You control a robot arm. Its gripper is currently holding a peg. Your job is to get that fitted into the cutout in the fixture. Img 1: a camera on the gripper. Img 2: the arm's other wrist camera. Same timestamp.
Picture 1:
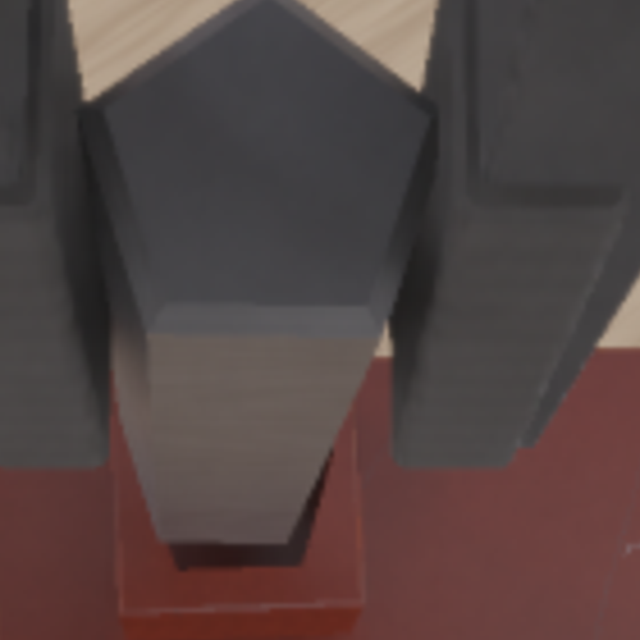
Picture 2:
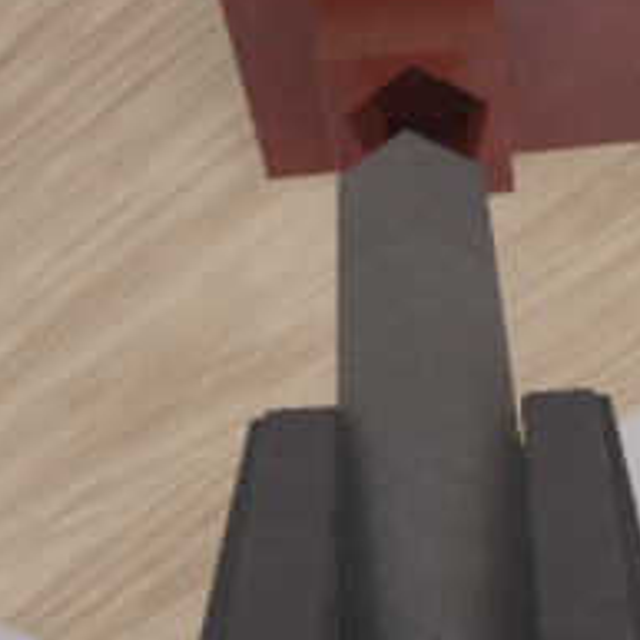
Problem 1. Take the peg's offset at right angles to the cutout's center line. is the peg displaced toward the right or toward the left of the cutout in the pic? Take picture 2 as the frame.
toward the left
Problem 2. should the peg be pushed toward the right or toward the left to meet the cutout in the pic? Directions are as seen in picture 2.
toward the right
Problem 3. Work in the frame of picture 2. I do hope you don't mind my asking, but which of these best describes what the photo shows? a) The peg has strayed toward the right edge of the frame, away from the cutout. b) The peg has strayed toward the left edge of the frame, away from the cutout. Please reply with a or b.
b
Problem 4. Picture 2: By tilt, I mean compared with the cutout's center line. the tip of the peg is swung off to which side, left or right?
left
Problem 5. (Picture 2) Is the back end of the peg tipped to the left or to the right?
right
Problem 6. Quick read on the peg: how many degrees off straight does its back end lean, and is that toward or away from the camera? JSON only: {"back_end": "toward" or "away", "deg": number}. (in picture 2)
{"back_end": "away", "deg": 4}
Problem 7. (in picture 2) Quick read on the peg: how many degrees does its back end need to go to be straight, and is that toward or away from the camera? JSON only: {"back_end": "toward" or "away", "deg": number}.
{"back_end": "toward", "deg": 4}
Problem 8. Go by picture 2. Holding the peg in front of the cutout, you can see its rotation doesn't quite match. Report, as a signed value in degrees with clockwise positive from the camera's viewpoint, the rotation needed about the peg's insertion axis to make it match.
-3 degrees
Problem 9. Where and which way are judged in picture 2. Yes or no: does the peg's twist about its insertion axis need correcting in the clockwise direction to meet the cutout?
No
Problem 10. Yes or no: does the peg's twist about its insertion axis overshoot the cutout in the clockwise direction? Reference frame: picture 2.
Yes
